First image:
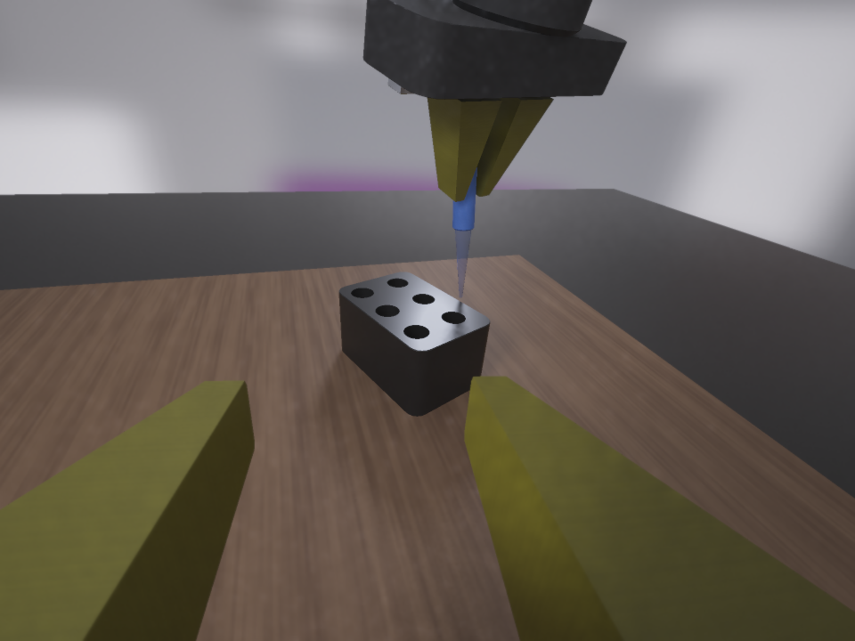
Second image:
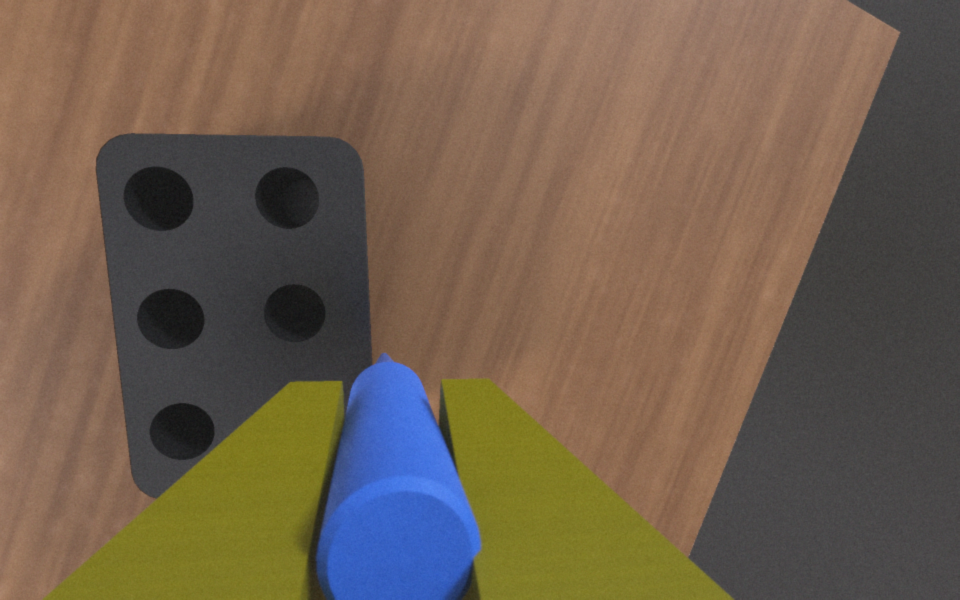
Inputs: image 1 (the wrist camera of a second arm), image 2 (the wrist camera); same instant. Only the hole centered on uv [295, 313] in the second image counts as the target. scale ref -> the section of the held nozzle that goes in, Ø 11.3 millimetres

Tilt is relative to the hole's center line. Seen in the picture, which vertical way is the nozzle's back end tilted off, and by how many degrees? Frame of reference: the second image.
Up, 5°

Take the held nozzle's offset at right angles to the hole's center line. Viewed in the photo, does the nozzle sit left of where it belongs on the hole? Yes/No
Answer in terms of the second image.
No

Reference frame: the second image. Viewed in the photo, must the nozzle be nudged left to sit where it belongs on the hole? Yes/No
Yes

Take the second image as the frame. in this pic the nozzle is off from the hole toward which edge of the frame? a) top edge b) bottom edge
b

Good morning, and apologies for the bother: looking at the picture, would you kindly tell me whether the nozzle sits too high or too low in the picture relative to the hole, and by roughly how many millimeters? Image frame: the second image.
Too low, by 13.7 mm
